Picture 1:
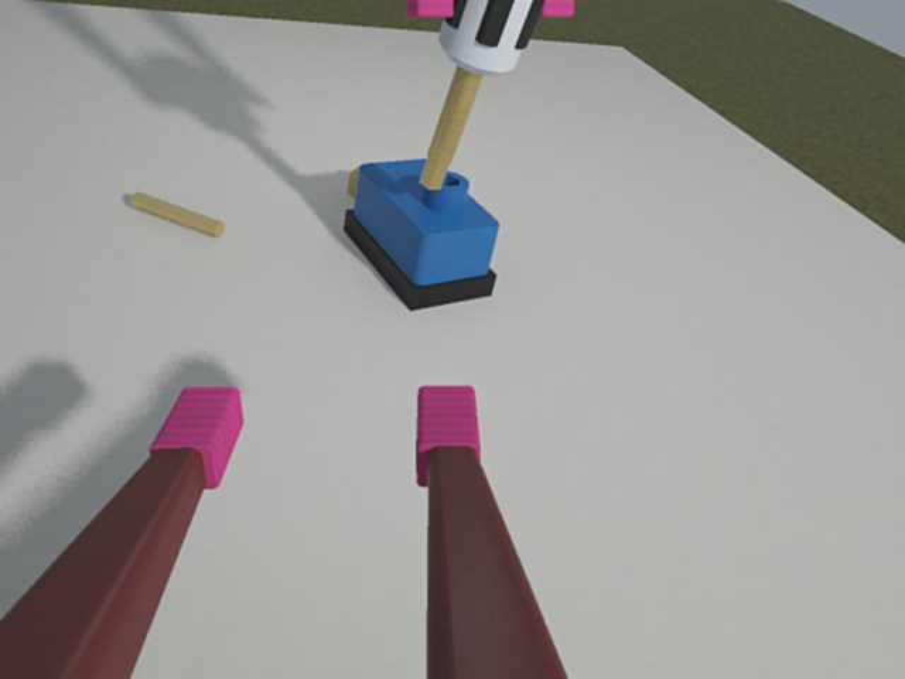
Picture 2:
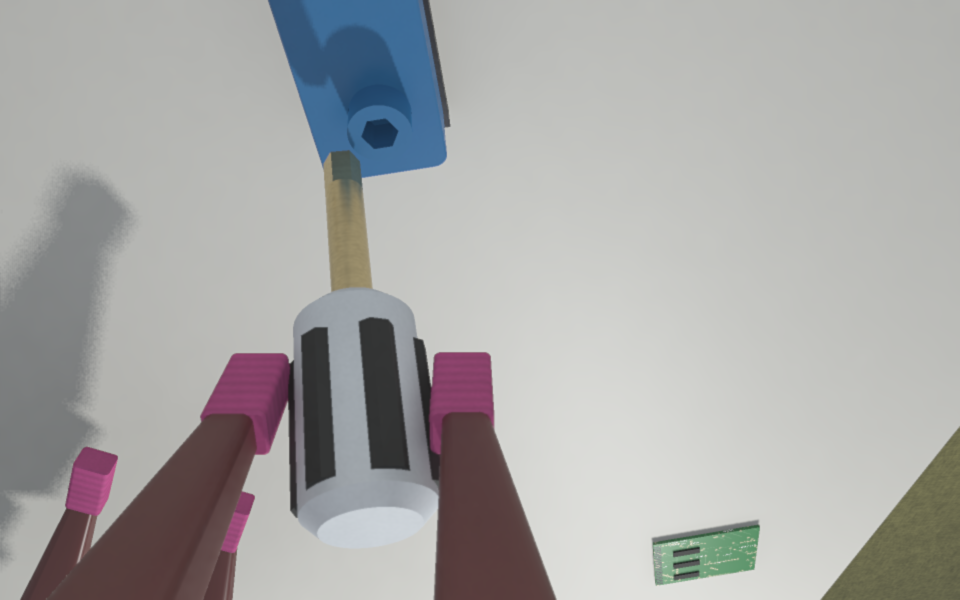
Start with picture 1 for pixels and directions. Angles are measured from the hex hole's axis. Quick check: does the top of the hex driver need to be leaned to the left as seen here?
Yes.

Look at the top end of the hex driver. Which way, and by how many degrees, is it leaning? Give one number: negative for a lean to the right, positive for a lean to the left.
-8°

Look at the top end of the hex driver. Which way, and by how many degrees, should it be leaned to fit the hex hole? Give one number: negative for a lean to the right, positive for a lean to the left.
+8°

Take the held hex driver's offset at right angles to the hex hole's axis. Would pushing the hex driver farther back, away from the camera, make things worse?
No

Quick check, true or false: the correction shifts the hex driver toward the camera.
False

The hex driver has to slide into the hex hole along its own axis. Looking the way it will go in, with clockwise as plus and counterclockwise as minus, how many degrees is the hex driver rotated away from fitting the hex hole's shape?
+8°

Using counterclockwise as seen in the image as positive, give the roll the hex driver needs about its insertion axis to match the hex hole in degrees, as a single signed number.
8

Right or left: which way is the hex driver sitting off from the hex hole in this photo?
left

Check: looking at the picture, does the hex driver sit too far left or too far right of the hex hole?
Too far left

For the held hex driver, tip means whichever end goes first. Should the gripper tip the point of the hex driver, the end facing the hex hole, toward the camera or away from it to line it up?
Toward the camera
